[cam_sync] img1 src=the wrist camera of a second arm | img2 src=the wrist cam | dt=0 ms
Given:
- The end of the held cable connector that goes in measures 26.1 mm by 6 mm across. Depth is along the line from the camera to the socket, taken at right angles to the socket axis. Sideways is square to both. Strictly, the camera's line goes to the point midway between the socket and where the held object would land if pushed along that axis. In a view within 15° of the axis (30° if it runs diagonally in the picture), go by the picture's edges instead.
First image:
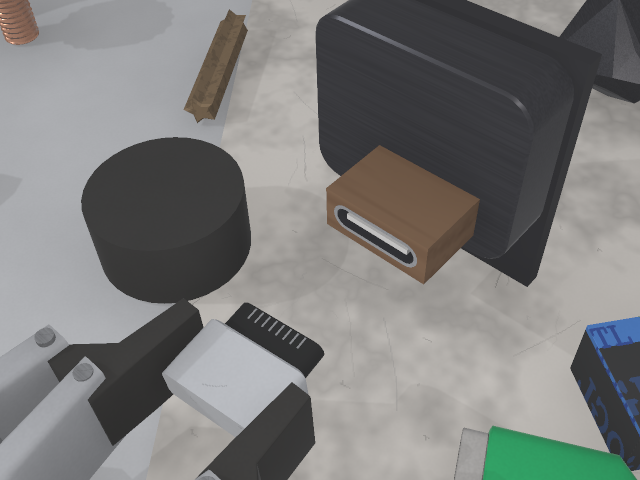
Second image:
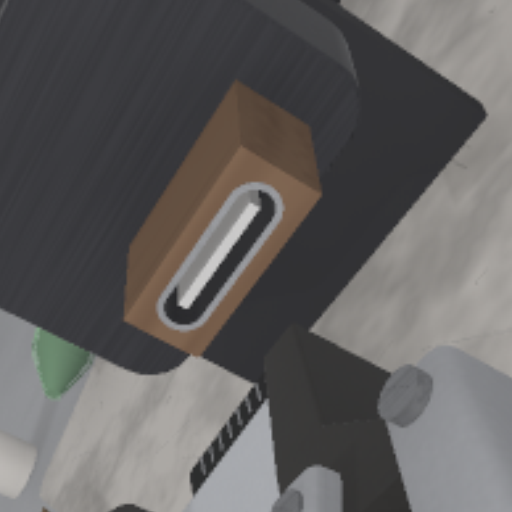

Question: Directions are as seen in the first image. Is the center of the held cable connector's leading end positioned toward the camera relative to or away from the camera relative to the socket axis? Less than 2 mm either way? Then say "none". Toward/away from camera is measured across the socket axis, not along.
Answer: Away
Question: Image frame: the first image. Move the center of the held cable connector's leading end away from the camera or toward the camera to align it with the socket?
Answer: Toward
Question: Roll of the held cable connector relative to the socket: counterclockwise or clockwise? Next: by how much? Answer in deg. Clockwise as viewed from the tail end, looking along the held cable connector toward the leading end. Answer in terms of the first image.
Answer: 0 degrees
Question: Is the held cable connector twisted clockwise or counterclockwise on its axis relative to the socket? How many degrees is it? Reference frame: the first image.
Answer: 0 degrees
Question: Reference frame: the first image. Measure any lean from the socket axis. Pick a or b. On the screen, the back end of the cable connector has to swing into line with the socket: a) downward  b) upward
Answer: b
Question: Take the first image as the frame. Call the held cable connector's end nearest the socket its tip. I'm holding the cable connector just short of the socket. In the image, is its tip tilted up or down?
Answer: Up
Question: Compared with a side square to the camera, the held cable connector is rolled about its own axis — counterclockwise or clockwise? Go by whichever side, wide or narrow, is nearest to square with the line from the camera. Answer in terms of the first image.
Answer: Counterclockwise
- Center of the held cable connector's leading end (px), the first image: x=283, y=328
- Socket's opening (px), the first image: x=374, y=235
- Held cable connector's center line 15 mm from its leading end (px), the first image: x=245, y=371
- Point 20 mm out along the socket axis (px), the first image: x=325, y=279
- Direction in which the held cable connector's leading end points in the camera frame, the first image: [0.59, -0.65, 0.48]
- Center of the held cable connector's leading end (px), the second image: x=251, y=421
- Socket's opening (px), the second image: x=217, y=260
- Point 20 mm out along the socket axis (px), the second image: x=220, y=334
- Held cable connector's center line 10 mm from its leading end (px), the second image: x=263, y=468
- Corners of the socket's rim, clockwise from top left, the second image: x=247, y=182, x=283, y=204, x=191, y=330, x=157, y=312
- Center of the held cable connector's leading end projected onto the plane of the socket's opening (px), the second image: x=241, y=275
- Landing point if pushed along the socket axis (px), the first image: x=373, y=246
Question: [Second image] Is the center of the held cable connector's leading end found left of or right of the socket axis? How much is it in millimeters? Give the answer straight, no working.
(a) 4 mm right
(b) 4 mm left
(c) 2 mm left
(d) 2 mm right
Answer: a
